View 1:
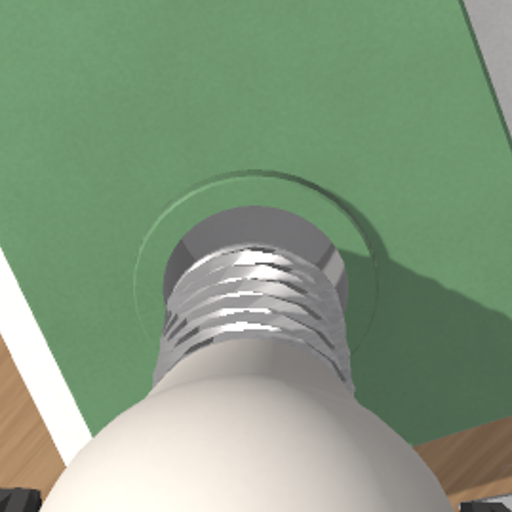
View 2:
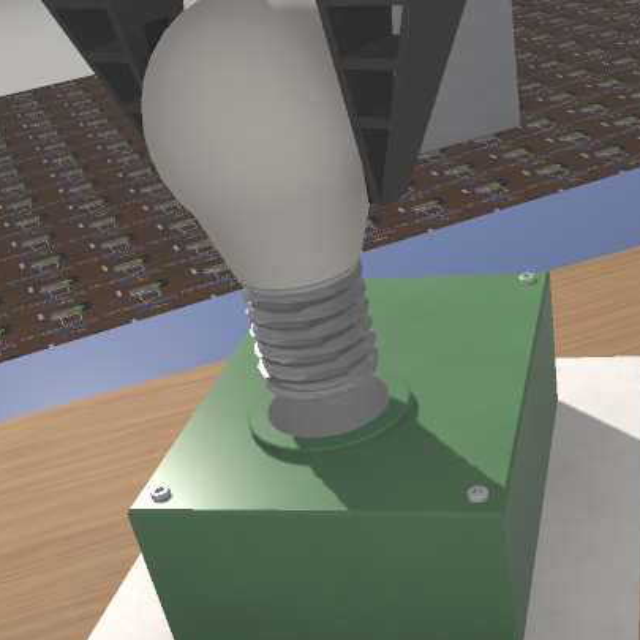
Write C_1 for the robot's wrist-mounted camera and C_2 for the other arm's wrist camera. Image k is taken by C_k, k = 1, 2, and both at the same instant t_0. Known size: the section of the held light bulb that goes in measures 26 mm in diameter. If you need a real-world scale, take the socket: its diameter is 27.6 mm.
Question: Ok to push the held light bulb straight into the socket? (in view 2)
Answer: Yes. It's lined up and straight, so push it straight in.
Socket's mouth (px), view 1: (255, 290)
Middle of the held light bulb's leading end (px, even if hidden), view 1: (254, 319)
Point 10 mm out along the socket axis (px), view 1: (254, 326)
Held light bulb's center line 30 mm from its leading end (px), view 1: (251, 455)
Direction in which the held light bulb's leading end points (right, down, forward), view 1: [0.02, -0.27, 0.96]
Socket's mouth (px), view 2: (328, 402)
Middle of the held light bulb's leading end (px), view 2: (321, 372)
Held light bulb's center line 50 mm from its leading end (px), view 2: (272, 142)
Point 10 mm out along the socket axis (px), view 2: (320, 363)
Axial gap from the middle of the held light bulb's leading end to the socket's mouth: 7.9 mm
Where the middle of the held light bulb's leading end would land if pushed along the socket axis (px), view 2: (328, 403)
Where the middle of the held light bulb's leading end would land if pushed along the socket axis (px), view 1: (254, 291)
